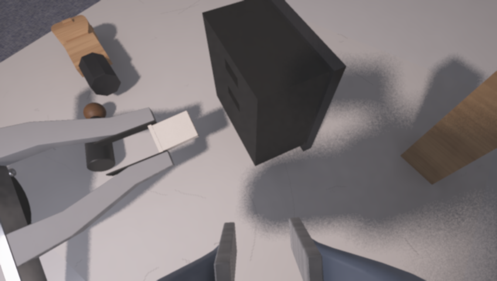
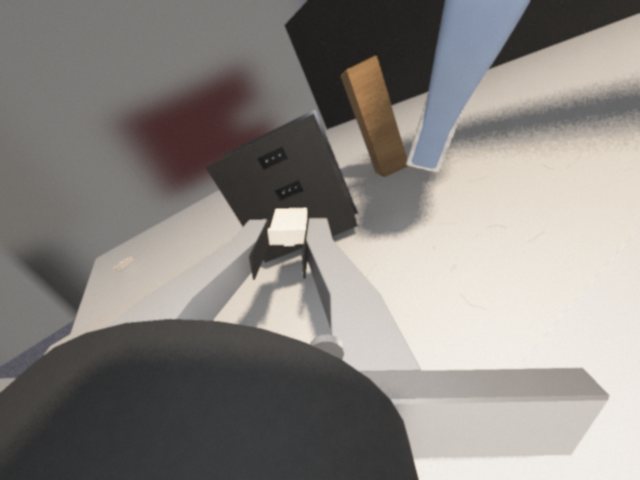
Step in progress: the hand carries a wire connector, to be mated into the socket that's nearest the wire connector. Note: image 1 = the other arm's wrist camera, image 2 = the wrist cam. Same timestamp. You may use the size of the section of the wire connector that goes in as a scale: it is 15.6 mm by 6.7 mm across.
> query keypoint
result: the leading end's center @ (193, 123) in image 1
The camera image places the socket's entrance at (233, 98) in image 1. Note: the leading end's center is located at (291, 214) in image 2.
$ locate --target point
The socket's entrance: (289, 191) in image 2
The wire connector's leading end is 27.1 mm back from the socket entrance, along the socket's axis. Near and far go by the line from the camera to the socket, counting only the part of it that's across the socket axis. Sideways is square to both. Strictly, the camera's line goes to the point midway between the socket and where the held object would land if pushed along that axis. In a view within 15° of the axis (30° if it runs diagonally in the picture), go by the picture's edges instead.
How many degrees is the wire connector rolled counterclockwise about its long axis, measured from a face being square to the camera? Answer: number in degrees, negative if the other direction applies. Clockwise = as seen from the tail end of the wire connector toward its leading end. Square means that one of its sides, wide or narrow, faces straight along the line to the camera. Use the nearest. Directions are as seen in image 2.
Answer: 13

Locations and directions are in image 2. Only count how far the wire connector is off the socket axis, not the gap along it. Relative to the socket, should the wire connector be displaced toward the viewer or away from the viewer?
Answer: Toward the viewer

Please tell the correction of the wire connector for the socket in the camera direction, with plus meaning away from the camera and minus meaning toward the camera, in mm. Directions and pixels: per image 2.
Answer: -2.6 mm

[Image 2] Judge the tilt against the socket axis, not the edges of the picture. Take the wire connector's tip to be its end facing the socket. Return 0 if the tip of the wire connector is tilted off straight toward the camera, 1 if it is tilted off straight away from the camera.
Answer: 0

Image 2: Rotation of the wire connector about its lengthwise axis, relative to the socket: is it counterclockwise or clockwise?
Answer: clockwise
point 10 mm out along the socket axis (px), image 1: (217, 104)
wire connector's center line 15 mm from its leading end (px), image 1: (169, 134)
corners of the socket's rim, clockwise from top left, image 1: (227, 84), (239, 104), (239, 112), (228, 93)
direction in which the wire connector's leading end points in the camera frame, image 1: [0.90, -0.42, 0.13]
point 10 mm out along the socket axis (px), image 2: (287, 196)
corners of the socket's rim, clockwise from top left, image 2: (274, 190), (298, 179), (304, 191), (280, 201)
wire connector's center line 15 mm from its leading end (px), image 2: (289, 228)
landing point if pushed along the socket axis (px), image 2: (296, 198)
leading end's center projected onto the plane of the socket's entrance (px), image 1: (235, 107)

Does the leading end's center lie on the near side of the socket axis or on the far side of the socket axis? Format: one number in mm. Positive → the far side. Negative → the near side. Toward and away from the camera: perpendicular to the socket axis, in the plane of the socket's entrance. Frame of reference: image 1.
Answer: 3.5

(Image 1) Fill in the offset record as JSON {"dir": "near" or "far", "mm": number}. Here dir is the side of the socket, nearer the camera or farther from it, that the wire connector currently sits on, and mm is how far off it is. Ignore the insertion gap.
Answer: {"dir": "far", "mm": 3.5}
